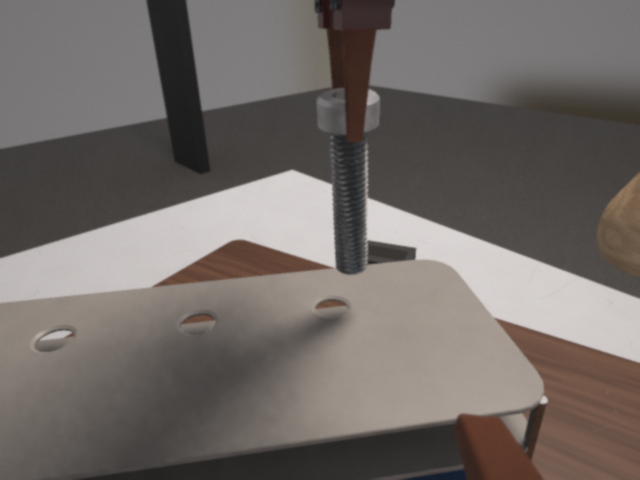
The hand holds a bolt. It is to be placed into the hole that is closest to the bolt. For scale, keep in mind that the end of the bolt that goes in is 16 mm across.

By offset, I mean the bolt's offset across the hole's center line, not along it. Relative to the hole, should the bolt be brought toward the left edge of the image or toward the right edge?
It should be brought toward the left edge.
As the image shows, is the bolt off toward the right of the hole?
Yes
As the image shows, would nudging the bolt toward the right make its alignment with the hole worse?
Yes
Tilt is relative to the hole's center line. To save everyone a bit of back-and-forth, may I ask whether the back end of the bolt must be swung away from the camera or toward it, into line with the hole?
Away
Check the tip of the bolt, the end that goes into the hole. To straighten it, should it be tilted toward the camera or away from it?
Toward the camera
